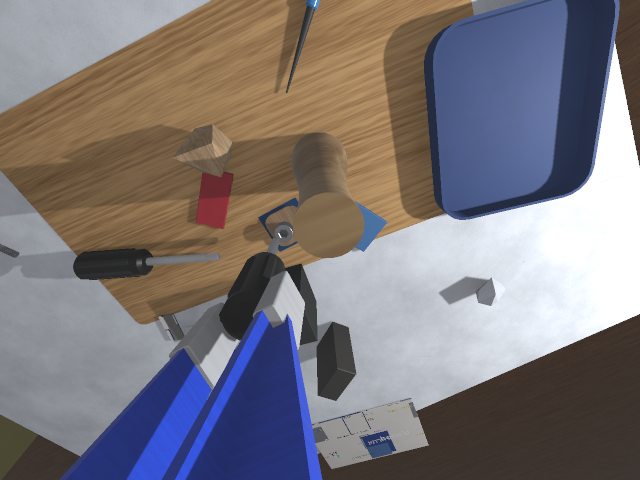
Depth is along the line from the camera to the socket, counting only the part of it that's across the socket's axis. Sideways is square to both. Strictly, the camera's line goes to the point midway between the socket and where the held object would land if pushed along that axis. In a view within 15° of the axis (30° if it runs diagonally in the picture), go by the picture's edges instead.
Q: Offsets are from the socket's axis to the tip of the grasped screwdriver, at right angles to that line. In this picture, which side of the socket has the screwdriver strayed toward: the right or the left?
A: It has strayed toward the left.
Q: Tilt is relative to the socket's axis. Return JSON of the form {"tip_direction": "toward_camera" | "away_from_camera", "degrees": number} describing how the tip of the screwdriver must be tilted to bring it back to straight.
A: {"tip_direction": "toward_camera", "degrees": 8}
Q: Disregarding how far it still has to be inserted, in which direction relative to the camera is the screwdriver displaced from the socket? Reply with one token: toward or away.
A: away
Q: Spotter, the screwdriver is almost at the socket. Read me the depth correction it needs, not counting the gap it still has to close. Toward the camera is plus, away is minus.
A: +4.7 mm
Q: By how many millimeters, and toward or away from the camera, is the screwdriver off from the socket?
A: 4.7 mm away from the camera.
